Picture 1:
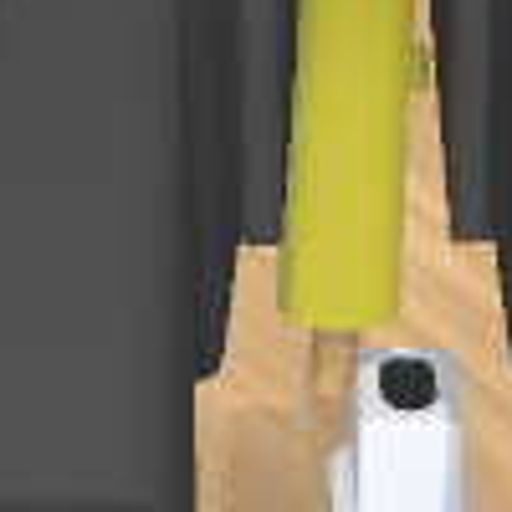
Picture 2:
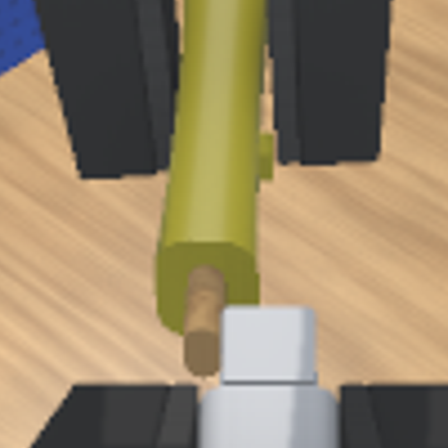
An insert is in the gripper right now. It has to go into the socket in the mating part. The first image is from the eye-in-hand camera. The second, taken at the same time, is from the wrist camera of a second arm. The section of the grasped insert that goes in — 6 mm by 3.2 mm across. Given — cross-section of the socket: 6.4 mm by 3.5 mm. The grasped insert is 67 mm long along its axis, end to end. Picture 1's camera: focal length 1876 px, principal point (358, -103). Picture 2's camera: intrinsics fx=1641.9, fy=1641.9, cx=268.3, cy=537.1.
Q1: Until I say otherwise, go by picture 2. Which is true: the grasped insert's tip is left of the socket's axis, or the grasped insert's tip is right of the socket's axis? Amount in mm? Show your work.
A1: Tip at (202, 353), socket at (268, 349)
Gap along the axis ≈ 0.2 mm
Pushed straight in, it lands at (202, 355)
Its miss has a component of 66.2 px left
Scale that way ≈ 12.1 px/mm
Offset = 66.2 / 12.1 = 5.5 mm
Answer: left, 5.5 mm
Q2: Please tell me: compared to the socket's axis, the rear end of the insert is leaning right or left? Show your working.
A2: Tip at (202, 353)
30 mm back along its center line: (219, 122)
If it were straight, that would be at (210, 122)
The difference has a component of 8.7 px right
At about 10.64 px/mm, that's 8.7 / 10.64 = 0.8 mm
Its rear end leans asin(0.8 / 30) = 2° that way, so its tip points left
Answer: right
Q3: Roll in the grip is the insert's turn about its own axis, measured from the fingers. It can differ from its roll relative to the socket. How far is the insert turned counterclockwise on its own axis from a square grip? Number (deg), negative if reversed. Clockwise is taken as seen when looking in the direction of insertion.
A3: 3
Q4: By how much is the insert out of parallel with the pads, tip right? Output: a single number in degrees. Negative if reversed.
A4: -4
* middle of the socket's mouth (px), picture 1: (407, 383)
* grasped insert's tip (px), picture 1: (331, 374)
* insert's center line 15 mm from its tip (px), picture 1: (343, 191)
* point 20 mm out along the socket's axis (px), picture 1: (418, 135)
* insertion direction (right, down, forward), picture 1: [-0.03, 0.94, 0.33]
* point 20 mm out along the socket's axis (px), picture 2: (268, 188)
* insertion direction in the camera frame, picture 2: [0.00, 0.79, -0.61]
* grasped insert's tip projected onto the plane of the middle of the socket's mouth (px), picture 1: (331, 377)
